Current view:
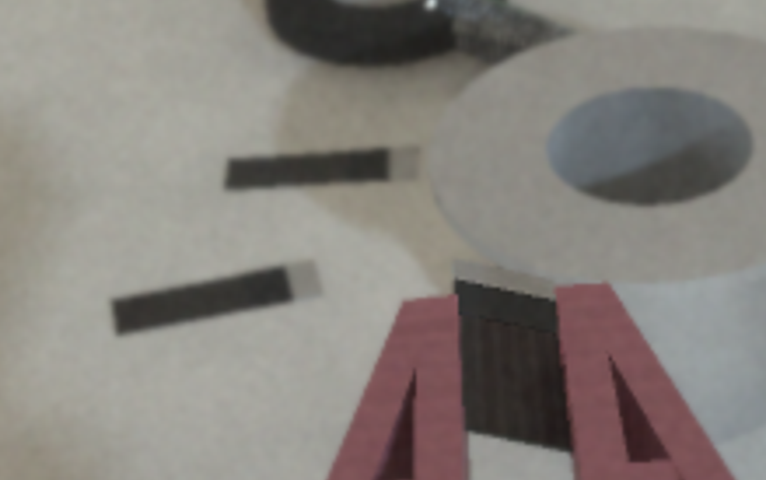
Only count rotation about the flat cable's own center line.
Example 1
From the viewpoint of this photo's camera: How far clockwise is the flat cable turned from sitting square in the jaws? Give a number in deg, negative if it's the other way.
18
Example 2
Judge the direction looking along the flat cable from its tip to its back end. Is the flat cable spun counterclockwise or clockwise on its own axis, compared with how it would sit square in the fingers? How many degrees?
18 degrees counterclockwise
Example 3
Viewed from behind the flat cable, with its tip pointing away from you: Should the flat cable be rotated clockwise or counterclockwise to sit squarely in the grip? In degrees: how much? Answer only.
18 degrees counterclockwise
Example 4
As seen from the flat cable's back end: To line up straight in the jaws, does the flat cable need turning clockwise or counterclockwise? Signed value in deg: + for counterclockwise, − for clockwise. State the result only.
18
